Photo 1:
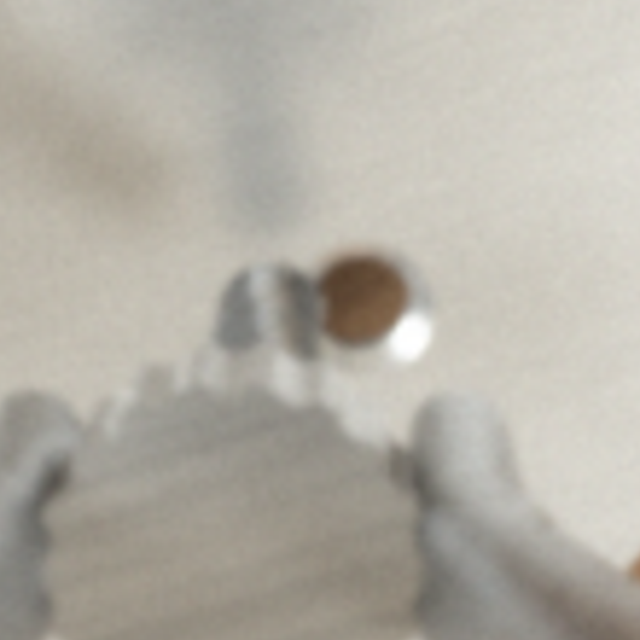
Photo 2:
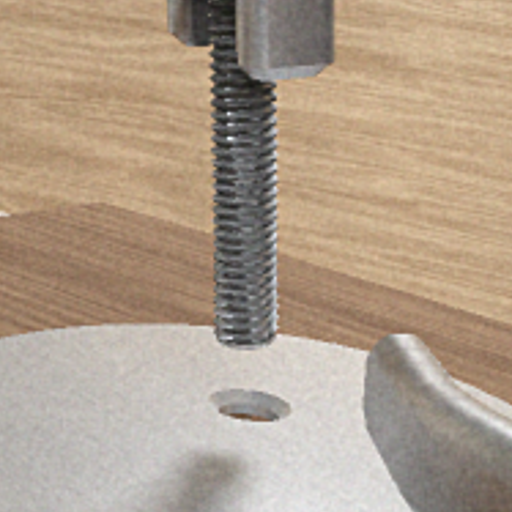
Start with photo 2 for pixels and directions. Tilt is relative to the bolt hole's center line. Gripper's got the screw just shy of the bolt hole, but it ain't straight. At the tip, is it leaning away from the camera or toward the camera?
Away
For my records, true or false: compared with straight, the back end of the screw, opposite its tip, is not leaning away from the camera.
True
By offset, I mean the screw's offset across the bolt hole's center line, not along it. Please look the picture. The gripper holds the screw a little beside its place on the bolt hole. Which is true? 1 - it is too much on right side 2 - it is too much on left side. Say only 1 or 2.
2
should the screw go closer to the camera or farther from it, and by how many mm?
farther from the camera, 11.0 mm
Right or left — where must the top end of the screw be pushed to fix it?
It must be pushed to the right.
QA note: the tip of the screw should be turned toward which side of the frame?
Left
